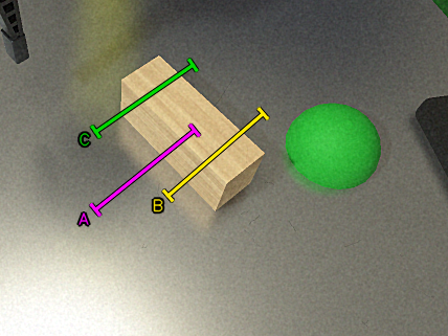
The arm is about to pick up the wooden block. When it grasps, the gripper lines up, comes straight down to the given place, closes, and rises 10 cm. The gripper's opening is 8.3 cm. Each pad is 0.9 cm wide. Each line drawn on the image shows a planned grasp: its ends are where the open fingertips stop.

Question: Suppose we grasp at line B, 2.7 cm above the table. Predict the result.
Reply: It's held firmly, and lifts cleanly.
